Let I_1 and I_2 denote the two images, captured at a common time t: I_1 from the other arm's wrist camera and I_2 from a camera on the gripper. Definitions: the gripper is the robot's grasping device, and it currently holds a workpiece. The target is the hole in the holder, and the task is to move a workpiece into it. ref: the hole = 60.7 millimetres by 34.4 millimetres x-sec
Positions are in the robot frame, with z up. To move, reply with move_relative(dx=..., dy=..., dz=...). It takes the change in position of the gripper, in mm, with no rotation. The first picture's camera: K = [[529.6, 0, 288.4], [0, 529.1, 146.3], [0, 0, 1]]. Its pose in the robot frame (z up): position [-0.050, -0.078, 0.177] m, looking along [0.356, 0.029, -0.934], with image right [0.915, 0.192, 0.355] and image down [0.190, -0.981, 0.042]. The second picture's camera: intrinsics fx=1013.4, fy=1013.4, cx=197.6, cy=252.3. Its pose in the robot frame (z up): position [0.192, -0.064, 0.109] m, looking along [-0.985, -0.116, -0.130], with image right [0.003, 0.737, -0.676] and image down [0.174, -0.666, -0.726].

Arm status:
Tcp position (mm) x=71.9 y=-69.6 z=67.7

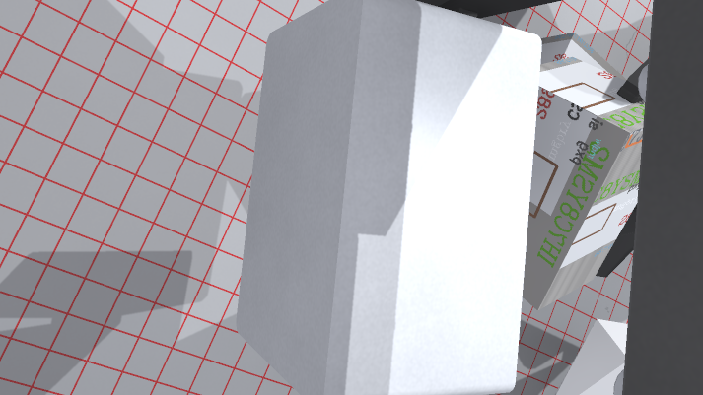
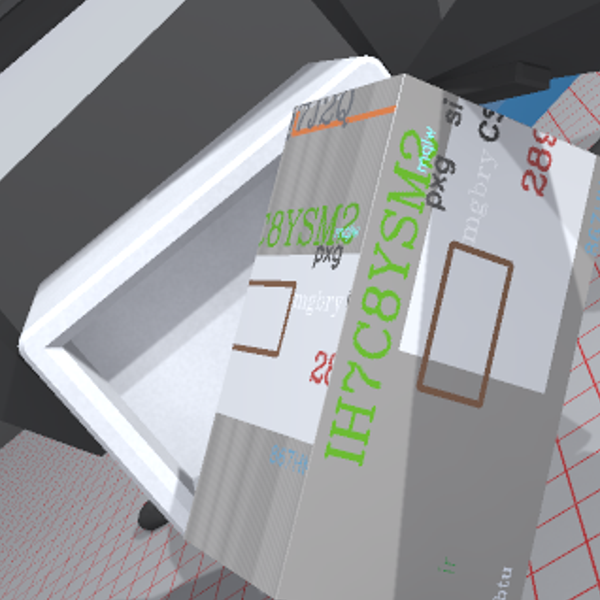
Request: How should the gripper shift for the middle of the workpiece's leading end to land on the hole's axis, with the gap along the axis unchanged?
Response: move_relative(dx=0.4, dy=-3.9, dz=2.8)
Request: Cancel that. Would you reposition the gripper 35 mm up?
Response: move_relative(dx=0.0, dy=0.0, dz=35.0)
